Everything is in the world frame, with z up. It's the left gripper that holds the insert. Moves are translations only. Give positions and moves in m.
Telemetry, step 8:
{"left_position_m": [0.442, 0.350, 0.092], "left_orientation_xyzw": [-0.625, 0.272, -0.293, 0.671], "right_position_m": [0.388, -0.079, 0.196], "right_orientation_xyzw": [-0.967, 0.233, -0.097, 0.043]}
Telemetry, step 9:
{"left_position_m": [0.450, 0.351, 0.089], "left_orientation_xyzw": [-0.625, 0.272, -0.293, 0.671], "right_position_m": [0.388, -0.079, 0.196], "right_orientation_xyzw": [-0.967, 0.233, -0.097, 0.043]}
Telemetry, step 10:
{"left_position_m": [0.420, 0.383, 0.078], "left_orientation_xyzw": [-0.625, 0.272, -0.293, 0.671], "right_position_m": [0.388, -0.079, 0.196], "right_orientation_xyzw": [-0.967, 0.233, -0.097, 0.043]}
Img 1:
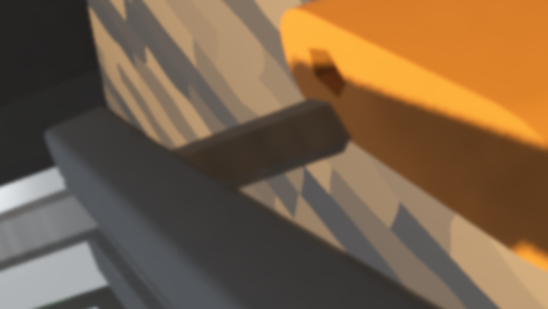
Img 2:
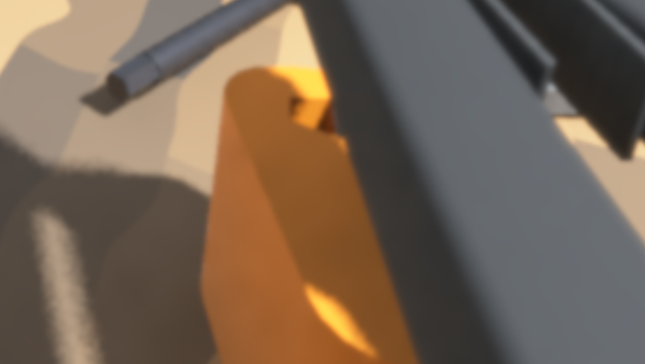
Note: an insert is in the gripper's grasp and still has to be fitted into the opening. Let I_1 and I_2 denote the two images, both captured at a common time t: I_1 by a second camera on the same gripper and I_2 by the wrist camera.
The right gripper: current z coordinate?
0.196 m
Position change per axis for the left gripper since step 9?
[-0.030, 0.032, -0.011]
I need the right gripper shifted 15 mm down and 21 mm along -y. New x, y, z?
[0.388, -0.100, 0.181]
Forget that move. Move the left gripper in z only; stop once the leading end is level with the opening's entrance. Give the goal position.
[0.420, 0.383, 0.070]
